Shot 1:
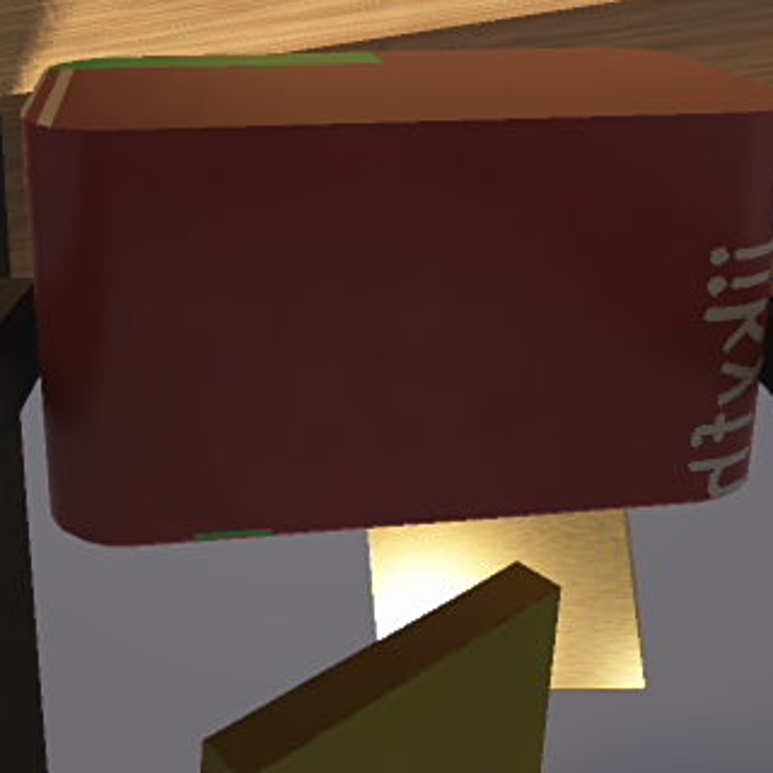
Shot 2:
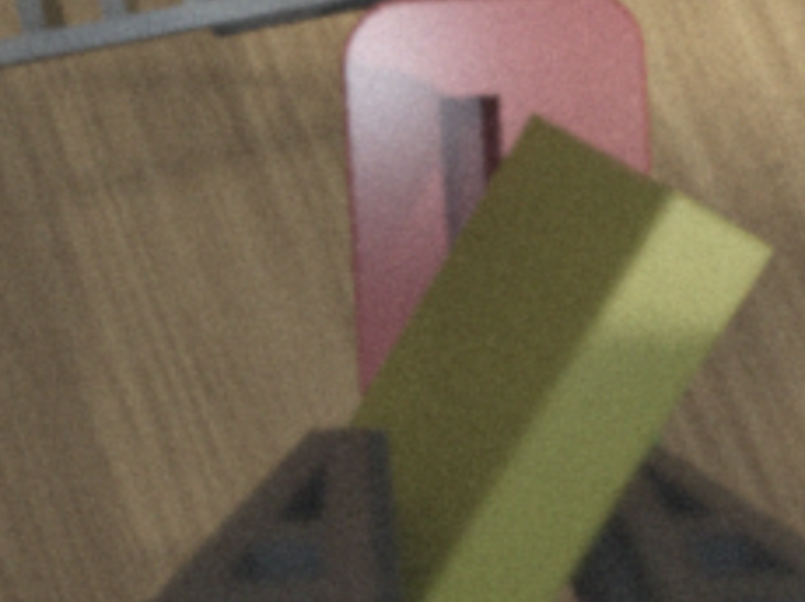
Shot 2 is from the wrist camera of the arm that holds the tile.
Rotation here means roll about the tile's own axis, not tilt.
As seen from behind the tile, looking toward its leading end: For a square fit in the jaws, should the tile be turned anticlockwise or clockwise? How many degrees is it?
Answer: 31° anticlockwise
